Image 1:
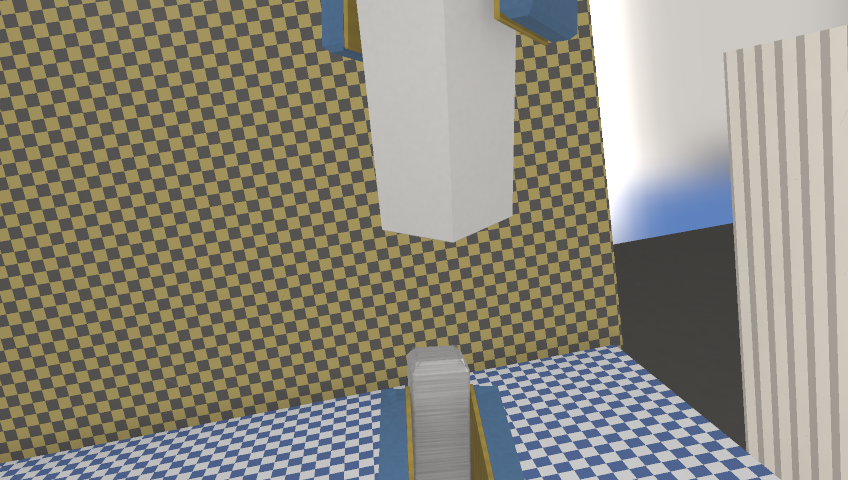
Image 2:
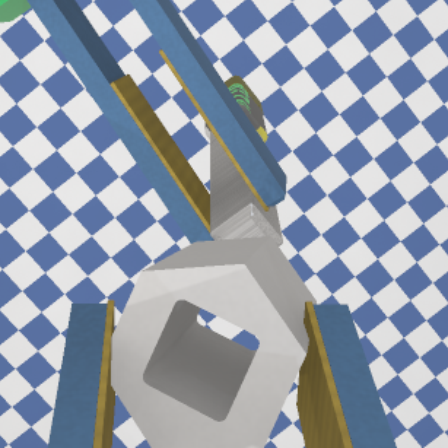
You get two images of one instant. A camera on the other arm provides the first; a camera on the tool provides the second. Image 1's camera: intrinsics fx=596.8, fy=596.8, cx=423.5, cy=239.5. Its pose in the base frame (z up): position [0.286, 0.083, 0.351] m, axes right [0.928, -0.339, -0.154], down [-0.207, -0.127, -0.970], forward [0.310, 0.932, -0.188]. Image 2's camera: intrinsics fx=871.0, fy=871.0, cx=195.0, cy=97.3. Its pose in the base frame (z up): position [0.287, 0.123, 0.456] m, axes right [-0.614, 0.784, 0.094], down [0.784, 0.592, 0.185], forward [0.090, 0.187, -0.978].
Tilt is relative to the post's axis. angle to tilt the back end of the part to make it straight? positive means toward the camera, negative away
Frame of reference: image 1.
-21°
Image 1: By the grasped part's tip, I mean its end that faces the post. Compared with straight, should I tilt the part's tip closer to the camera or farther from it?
Closer to the camera.
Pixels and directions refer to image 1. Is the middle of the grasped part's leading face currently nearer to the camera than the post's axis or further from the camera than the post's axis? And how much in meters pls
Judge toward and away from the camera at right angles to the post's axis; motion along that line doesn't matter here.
0.0020 m nearer
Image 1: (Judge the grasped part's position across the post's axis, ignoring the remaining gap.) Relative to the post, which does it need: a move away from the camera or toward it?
away
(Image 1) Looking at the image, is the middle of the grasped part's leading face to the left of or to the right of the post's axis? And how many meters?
0.0014 m right
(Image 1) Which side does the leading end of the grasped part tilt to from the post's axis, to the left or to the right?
right
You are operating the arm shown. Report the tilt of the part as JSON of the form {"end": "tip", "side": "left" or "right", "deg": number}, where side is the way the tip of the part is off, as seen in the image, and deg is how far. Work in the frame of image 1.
{"end": "tip", "side": "right", "deg": 2}
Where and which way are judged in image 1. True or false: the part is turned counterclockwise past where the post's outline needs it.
True
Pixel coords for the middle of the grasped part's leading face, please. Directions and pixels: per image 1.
(442, 206)
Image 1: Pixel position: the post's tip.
(437, 353)
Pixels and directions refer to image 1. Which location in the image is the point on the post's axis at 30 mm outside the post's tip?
(433, 172)
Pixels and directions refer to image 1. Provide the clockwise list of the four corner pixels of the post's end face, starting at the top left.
(411, 346), (456, 343), (464, 360), (416, 363)
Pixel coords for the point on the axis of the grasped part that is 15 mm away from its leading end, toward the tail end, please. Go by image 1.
(438, 114)
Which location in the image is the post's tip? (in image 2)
(247, 241)
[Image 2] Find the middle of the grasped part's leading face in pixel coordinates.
(239, 306)
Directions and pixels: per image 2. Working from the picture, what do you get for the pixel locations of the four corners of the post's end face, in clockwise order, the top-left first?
(215, 237), (251, 212), (278, 245), (242, 270)
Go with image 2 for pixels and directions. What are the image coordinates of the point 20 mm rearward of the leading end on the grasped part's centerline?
(220, 332)
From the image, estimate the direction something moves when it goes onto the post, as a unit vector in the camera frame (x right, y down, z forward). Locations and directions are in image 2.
[0.02, -0.25, 0.97]
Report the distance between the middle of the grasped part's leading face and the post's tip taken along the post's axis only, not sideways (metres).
0.0249
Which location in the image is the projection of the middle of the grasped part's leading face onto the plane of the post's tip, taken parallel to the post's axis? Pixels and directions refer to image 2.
(234, 236)
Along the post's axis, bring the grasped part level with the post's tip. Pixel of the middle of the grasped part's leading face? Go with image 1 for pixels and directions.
(445, 357)
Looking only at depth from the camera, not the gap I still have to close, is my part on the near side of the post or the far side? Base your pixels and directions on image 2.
It's on the near side.
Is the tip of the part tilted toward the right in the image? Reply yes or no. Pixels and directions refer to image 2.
yes
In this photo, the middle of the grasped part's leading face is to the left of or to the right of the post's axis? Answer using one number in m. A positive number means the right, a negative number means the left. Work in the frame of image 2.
-0.0021
